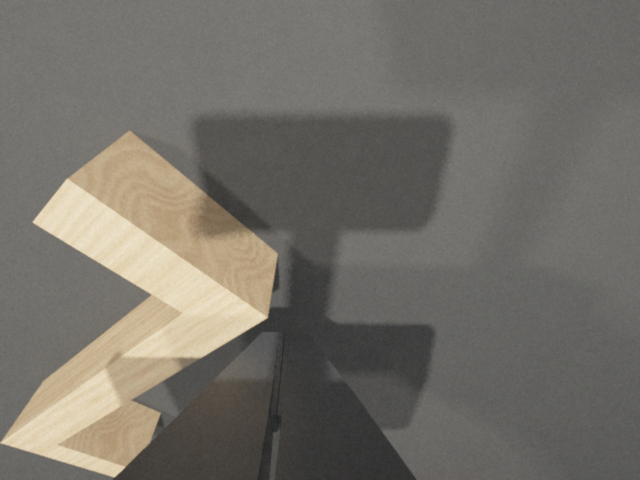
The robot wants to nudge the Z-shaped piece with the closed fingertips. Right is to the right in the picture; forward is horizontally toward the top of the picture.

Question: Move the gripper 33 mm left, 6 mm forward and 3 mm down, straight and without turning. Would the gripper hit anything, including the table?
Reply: Yes

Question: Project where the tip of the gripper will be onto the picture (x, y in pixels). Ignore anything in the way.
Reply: [183, 320]

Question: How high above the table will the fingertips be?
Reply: 19 mm

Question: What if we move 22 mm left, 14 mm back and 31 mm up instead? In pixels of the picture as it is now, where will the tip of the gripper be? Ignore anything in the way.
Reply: [202, 463]

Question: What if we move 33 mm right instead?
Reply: [388, 339]

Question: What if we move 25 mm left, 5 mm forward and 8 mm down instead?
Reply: [212, 310]
